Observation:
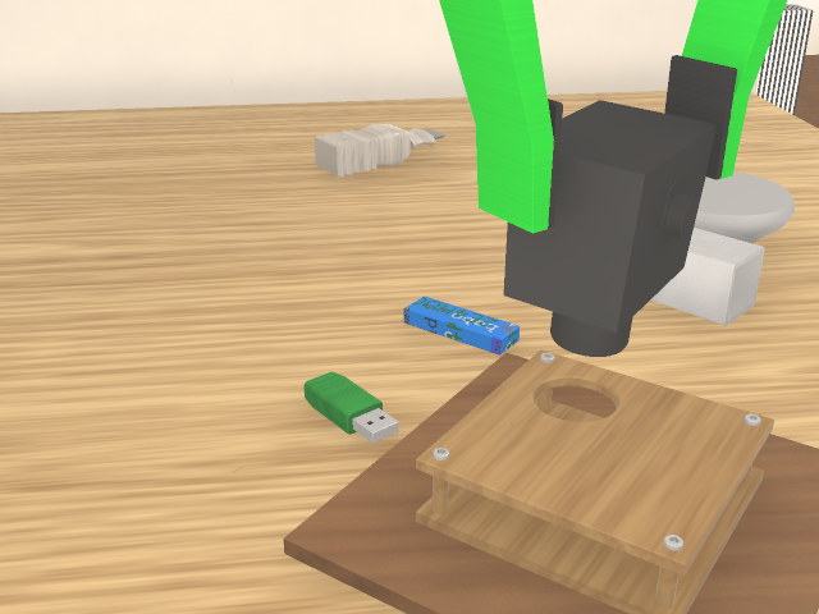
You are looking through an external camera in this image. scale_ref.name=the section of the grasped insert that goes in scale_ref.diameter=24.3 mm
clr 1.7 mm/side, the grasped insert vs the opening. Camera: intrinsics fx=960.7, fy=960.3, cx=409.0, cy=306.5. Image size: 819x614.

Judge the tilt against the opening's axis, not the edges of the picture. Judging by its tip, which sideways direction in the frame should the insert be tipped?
Right
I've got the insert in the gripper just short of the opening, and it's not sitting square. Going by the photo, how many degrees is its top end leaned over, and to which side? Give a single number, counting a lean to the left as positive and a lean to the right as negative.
-3°
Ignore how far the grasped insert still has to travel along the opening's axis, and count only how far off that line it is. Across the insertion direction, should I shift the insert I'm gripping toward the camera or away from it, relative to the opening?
I should shift it away from the camera.
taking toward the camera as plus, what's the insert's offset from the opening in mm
+5.9 mm
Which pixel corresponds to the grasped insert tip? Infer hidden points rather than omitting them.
[588, 338]
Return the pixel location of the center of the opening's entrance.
[575, 397]
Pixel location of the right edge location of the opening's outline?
[617, 402]
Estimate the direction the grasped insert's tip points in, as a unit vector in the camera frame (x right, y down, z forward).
[-0.05, 0.89, 0.46]
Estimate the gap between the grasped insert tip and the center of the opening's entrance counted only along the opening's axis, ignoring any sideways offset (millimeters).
25.6
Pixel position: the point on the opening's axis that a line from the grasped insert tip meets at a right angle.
[581, 328]
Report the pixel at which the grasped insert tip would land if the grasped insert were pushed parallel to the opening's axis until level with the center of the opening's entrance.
[582, 408]
